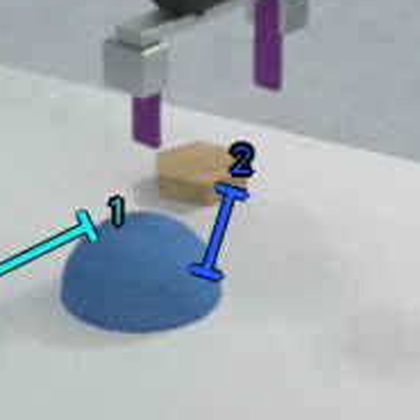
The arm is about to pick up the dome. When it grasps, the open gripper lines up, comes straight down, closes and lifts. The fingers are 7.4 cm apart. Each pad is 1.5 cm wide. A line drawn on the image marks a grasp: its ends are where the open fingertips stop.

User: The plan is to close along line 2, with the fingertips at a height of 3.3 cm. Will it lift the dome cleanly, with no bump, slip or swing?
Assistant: No
